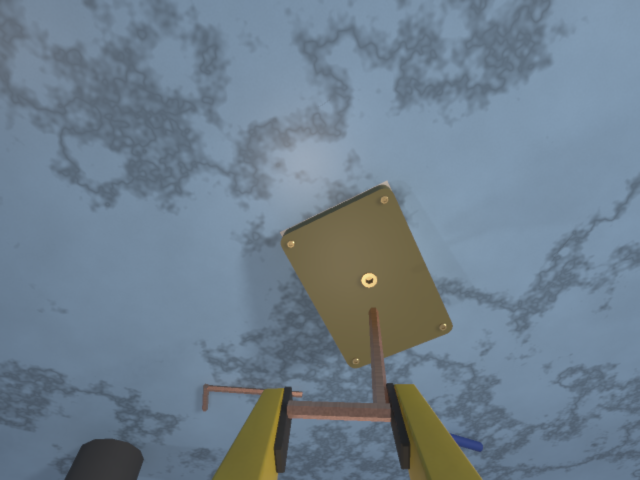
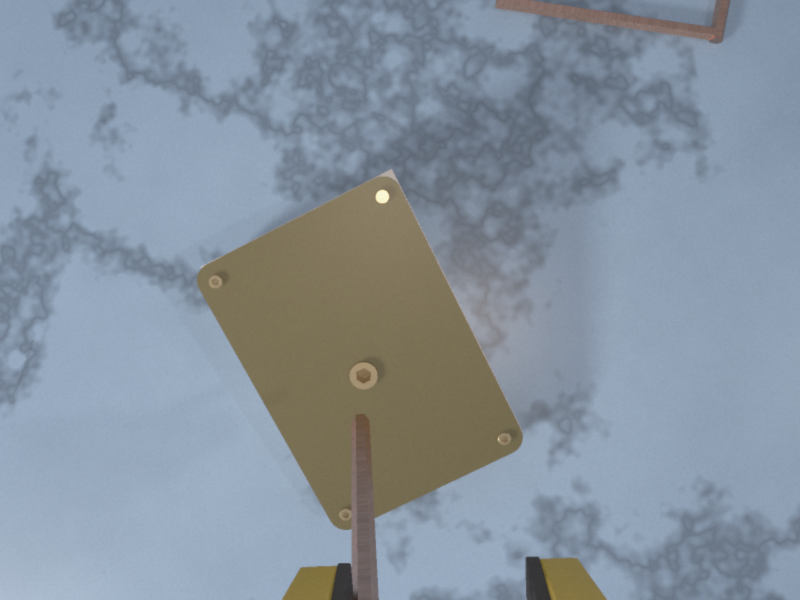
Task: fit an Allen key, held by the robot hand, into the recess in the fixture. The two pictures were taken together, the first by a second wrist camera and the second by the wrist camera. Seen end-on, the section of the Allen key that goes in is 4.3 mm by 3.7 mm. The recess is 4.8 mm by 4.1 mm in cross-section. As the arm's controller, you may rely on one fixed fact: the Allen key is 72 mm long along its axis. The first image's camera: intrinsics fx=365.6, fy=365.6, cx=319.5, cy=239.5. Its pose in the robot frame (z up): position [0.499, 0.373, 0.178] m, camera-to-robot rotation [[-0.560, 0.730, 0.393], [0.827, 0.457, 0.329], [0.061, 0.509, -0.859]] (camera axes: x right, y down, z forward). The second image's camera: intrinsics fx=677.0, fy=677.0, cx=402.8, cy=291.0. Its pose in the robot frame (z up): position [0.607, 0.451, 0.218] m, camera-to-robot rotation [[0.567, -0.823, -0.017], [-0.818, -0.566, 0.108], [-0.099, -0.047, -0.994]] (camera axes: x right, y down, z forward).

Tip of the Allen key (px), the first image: [373, 311]
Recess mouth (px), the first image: [369, 280]
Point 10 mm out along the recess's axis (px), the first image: [370, 288]
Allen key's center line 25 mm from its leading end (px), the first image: [375, 336]
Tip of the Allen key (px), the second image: [360, 420]
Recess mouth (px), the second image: [363, 375]
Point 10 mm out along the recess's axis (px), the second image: [361, 386]
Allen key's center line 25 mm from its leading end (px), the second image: [362, 479]
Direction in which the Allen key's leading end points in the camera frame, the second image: [-0.07, -0.30, 0.95]
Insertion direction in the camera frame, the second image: [-0.01, -0.17, 0.99]
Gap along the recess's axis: 34.5 mm
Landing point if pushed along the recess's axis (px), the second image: [366, 377]
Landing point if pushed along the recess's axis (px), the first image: [367, 279]

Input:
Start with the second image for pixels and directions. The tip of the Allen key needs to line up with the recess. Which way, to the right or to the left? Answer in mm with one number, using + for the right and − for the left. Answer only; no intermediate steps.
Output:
-1.0

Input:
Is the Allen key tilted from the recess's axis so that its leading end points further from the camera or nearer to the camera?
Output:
Nearer

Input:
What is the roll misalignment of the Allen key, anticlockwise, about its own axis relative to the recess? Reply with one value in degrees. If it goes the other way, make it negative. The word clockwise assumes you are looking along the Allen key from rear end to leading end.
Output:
-24

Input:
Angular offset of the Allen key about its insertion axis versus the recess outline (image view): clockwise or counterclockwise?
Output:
clockwise

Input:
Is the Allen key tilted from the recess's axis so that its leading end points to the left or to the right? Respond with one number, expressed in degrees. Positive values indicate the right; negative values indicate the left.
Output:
-5

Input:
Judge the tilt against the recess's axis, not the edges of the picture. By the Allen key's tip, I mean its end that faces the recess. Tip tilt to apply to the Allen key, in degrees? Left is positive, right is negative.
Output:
-5°

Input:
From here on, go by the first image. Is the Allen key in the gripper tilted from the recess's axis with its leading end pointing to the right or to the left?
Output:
Right

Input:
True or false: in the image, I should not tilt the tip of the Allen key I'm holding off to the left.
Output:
False

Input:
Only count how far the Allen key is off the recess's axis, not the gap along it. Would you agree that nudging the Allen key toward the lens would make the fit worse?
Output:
Yes

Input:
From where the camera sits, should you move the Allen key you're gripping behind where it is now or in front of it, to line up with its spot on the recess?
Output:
Behind
